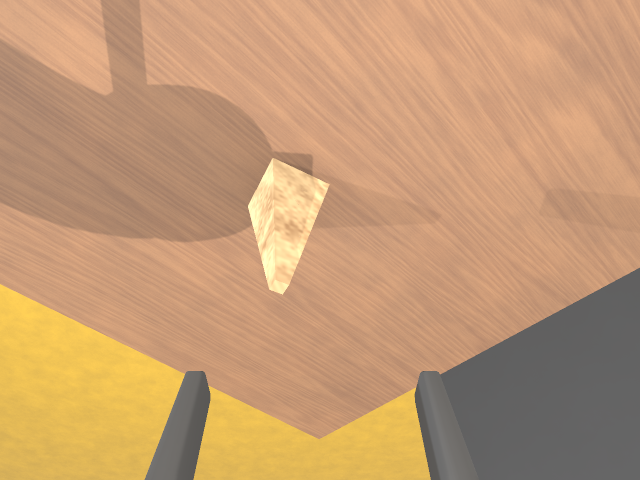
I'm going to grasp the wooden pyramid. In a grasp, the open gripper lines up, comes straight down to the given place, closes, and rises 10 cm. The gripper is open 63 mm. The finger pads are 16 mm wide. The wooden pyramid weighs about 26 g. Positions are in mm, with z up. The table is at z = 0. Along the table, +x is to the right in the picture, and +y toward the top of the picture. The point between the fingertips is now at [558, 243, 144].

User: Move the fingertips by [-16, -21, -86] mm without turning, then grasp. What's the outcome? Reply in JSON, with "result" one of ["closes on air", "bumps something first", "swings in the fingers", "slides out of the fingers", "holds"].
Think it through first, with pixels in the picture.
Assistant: Open fingertips: [218, 256] and [346, 256]
Their height above the table: 58 mm
Way in: clear.
The fingers overlap it by 22 mm from their tips.
Width at the pads: 19 mm
Once gripped, the pads press on it about 15° from head-on.
Weight: about 26 g
Center of mass: [285, 217], 0 mm horizontally from the middle of where it's gripped
The pads can hold that.
Answer: {"result": "holds"}

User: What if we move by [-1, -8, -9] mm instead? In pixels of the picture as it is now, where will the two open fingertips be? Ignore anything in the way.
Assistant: [215, 374] and [407, 374]

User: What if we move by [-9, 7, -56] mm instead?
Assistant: [210, 250] and [370, 251]
